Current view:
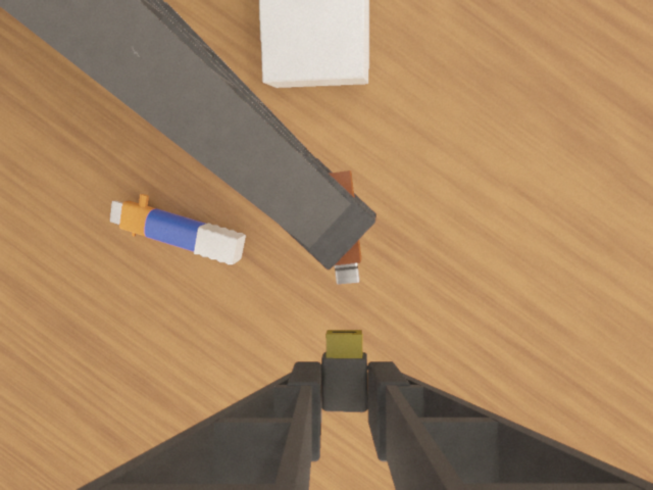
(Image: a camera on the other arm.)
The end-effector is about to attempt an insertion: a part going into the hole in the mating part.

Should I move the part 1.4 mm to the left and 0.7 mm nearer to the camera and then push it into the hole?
Not yet. Tilt the part's rear end 6° to the right and 3° further from the camera, pivoting on its tip. Then make that move, and push it straight in.
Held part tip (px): (348, 282)
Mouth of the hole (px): (344, 332)
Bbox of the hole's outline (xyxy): [331, 331, 356, 333]
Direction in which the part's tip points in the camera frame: [0.13, 0.98, 0.15]
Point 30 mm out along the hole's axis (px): (343, 235)
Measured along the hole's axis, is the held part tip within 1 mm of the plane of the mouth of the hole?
No
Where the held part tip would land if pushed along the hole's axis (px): (348, 331)
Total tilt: 7°
